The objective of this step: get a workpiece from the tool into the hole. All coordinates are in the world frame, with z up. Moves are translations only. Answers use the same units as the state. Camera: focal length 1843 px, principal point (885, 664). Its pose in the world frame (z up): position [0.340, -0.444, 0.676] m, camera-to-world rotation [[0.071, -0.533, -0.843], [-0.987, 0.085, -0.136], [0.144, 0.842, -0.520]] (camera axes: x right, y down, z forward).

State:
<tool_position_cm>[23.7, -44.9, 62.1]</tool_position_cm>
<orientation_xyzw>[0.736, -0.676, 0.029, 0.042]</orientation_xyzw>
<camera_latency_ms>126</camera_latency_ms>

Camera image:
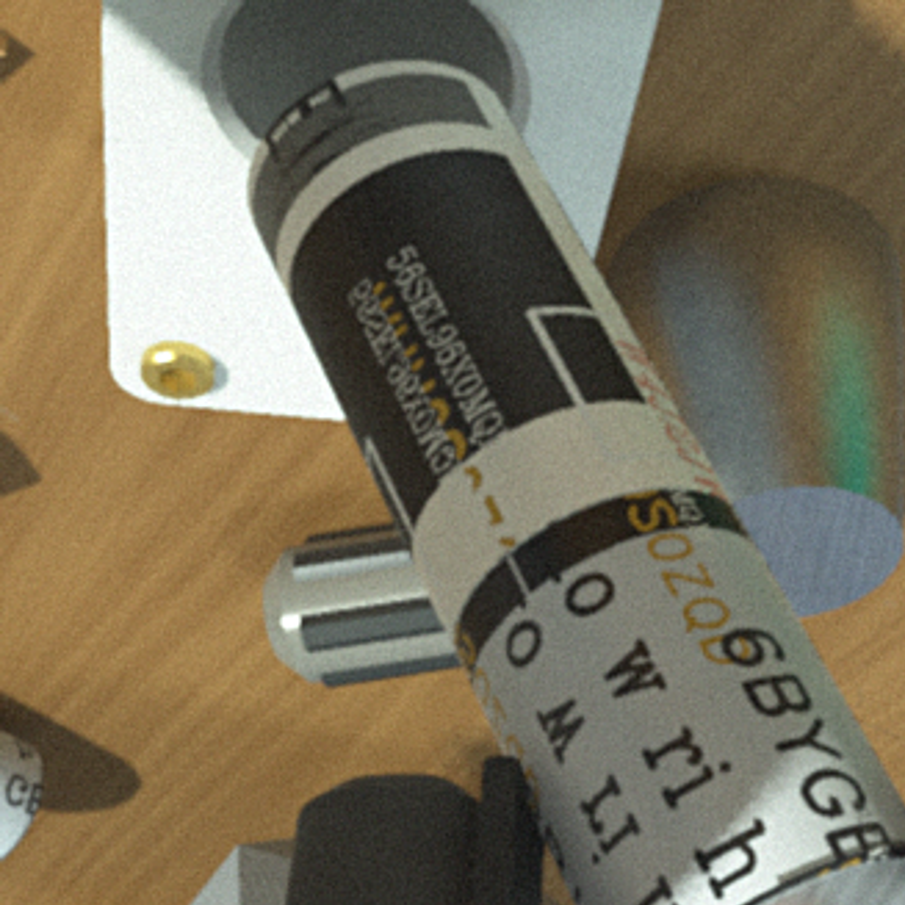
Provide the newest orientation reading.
[0.736, -0.676, 0.029, 0.042]

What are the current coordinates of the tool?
[23.7, -44.9, 62.1]

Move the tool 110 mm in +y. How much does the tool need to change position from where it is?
[0.0, 11.0, 0.0]

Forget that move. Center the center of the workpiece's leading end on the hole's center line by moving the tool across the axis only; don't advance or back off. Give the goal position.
[24.0, -44.9, 62.1]
